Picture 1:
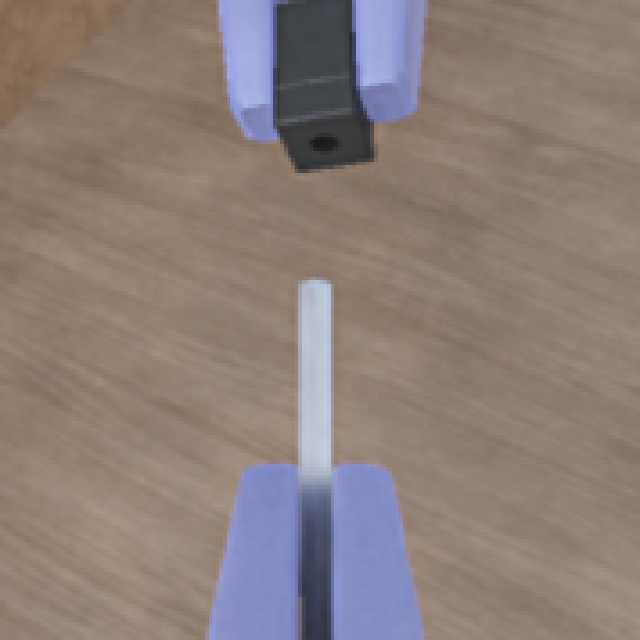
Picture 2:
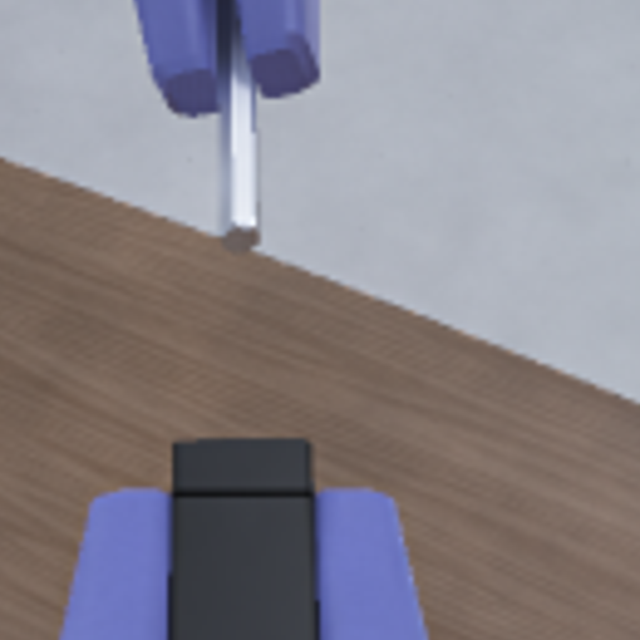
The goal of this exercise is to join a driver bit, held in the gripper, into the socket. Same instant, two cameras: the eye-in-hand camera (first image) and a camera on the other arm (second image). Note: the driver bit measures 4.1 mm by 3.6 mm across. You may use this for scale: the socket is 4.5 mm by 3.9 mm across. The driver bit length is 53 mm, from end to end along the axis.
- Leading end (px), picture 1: [315, 286]
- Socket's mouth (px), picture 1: [325, 143]
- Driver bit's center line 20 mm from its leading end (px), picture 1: [315, 433]
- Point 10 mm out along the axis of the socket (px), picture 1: [325, 202]
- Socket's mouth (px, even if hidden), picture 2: [242, 484]
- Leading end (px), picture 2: [239, 240]
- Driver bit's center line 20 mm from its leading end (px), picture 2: [237, 116]
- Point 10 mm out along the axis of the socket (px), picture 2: [242, 401]
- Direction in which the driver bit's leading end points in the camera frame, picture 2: [-0.01, 0.79, -0.62]
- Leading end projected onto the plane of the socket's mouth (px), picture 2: [241, 443]
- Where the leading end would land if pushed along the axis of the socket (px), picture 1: [315, 121]

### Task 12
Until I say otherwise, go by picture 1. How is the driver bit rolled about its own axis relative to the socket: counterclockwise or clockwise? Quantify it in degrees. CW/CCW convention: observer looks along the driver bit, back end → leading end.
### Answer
Unclear from this view: probably between 42° clockwise and 8° clockwise. A closer look or another angle would help.

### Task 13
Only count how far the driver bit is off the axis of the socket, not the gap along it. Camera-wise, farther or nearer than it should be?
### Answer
Nearer

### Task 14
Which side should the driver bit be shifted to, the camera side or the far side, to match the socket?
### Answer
The far side, 5.0 mm.

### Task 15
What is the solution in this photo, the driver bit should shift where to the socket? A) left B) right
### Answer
B

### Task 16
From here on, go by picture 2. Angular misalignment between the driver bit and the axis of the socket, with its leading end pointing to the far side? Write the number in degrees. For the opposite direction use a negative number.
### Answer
0
